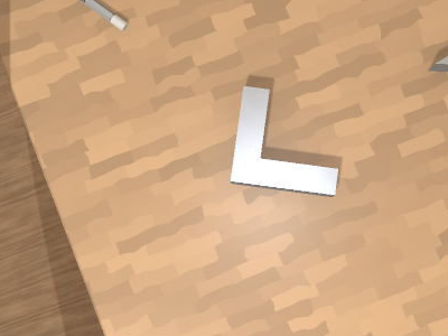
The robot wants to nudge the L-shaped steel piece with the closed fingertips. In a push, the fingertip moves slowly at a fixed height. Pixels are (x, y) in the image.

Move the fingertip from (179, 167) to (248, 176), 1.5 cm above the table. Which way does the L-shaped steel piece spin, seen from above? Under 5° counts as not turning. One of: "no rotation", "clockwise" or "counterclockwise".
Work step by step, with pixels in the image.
In the image, it goes mostly right.
The center of mass is at (270, 155).
The push's line passes below the center of mass.
Pushing right, below the center of mass, turns it counterclockwise.
Answer: counterclockwise
